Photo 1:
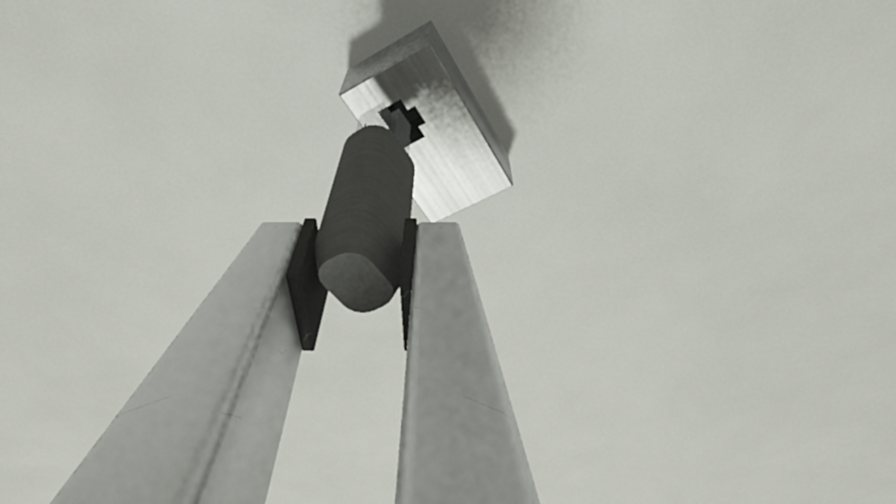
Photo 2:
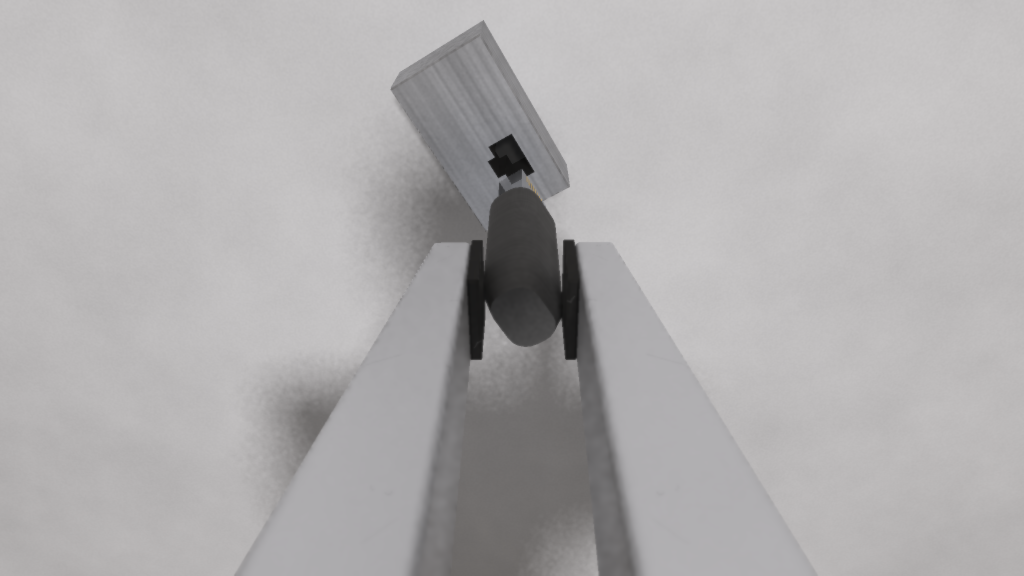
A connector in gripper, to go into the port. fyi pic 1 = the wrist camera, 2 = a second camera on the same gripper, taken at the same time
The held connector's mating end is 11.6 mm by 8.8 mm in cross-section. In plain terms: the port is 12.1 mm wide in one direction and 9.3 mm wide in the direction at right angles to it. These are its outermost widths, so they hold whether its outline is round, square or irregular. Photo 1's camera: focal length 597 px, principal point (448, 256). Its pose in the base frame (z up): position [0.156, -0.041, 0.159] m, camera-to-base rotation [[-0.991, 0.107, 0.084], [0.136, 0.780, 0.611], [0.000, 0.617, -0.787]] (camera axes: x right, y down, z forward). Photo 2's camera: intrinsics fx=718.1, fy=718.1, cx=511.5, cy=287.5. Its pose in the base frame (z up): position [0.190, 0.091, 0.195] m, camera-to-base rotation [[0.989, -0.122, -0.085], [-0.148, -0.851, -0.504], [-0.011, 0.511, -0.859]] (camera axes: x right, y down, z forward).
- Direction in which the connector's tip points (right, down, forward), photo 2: [0.01, -0.51, 0.86]
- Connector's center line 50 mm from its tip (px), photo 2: (523, 298)
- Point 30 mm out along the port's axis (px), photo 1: (393, 185)
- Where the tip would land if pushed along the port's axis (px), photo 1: (389, 107)
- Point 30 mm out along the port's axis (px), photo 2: (510, 207)
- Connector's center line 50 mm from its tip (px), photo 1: (361, 257)
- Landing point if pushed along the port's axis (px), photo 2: (522, 176)

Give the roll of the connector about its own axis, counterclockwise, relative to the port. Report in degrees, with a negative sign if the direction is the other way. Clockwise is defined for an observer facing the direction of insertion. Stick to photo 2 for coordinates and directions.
+2
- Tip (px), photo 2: (522, 193)

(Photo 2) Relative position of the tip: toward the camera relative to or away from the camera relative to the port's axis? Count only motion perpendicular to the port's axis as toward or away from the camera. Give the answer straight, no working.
Away

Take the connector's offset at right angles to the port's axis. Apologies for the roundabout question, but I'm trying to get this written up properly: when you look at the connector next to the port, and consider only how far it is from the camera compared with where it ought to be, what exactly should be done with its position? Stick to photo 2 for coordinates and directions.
Move it closer to the camera
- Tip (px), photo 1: (385, 127)
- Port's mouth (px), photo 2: (511, 159)

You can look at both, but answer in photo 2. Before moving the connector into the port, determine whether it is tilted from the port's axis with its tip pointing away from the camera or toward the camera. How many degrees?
0°
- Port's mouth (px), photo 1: (401, 124)

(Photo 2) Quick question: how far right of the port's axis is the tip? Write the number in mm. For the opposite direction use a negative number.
+3

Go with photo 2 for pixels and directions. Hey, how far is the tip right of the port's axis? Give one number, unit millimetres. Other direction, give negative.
+3

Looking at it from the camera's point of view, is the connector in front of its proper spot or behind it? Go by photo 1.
front
